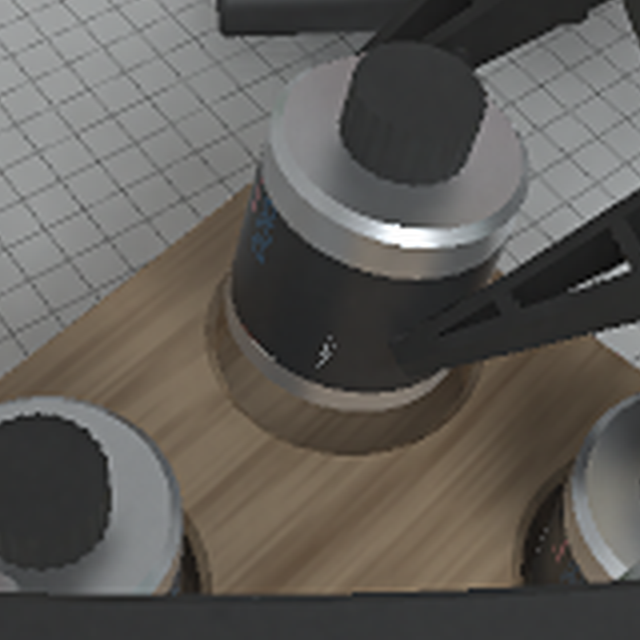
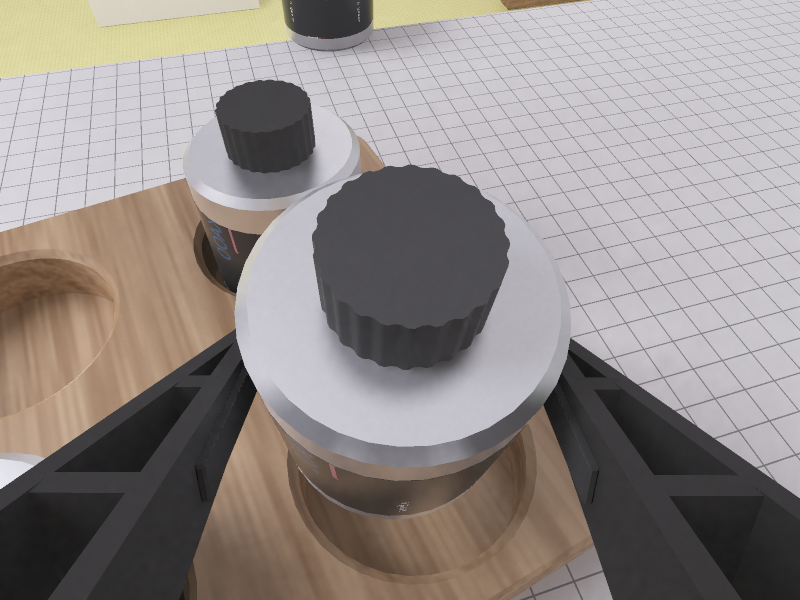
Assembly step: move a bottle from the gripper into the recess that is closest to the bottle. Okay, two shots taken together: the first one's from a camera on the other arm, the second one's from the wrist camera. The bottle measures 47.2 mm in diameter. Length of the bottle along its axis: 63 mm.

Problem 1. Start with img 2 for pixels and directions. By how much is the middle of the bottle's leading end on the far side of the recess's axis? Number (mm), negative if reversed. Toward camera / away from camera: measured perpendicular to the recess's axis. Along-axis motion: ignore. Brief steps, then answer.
Img 2: bottom at (392, 405), recess at (412, 447)
Img 1: bottom at (341, 319), recess at (346, 333)
Let g be the gap along the axis, d the offset away from img 2's camera, and s the offset to the right in img 2
s ≈ -4.8 mm
In img 2 it looks 8.5 mm out along the axis: 0.39 g + 0.92 d + 0.04 s = 8.5
In img 1 it looks 2.7 mm out along the axis: 0.56 g - 0.35 d + 0.75 s = 2.7
Solving: g = 13.6 mm, d = 3.7 mm
Final answer: +3.7

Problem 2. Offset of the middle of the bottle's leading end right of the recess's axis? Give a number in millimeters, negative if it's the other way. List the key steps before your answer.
Bottom at (392, 405), recess at (412, 447)
Gap along the axis ≈ 13.5 mm
Pushed straight in, it lands at (392, 432)
Its miss has a component of 20.3 px left
Scale that way ≈ 4.24 px/mm
Offset = 20.3 / 4.24 = 4.8 mm
Final answer: -4.8

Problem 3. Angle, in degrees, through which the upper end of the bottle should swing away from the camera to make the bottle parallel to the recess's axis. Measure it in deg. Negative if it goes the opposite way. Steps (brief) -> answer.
Bottom at (392, 405)
50 mm back along its center line: (405, 292)
If it were straight, that would be at (394, 247)
The difference has a component of 41.7 px toward the camera
At about 5.24 px/mm, that's 41.7 / 5.24 = 8.0 mm
Its upper end leans asin(8.0 / 50) = 9° that way, so its bottom points away from the camera
Final answer: +9

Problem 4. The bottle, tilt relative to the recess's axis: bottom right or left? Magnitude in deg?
2° left
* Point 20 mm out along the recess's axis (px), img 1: (354, 277)
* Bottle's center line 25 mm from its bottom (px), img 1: (371, 235)
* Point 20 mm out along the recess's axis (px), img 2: (415, 408)
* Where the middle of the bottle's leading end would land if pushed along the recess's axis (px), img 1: (336, 356)

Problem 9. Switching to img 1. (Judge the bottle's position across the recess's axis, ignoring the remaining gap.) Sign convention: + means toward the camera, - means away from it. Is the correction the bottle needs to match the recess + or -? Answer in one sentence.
The correction is -.

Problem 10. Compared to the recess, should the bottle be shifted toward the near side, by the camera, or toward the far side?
Toward the far side, 5.9 mm.

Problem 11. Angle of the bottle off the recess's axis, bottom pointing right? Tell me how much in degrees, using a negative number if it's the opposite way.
-7
